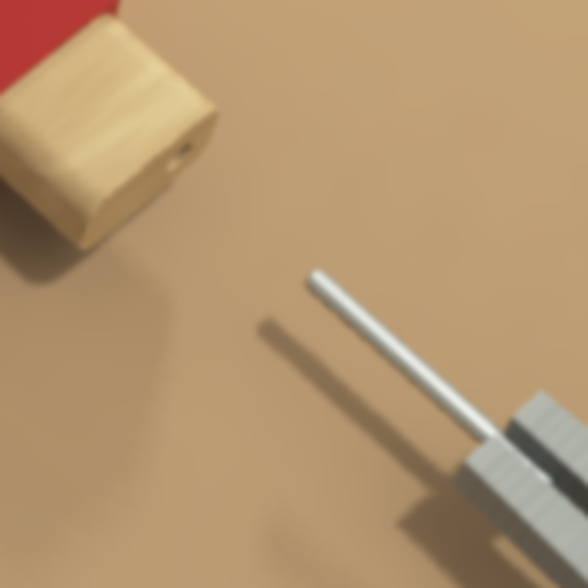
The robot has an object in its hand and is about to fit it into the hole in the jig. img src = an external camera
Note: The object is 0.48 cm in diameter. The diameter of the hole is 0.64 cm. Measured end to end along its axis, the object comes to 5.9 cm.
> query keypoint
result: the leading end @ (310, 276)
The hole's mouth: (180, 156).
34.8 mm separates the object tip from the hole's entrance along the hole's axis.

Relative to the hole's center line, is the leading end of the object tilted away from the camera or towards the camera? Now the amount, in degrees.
0 degrees

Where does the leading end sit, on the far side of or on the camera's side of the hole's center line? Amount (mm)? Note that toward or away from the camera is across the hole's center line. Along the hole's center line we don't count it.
Hard to tell from this view: probably between 7.0 mm to the camera's side and 4.0 mm to the far side. A closer look or another angle would help.
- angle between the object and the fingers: 0 degrees
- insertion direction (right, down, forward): [-0.66, -0.64, 0.39]
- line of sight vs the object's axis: 79 degrees
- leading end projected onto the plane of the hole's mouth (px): (178, 157)
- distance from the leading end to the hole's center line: 0.4 mm
